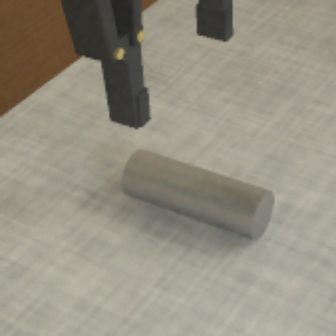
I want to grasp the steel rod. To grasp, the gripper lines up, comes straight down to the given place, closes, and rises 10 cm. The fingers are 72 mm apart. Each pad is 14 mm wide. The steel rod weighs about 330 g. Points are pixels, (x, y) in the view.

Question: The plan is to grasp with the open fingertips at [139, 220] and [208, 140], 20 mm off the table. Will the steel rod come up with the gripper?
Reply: No.
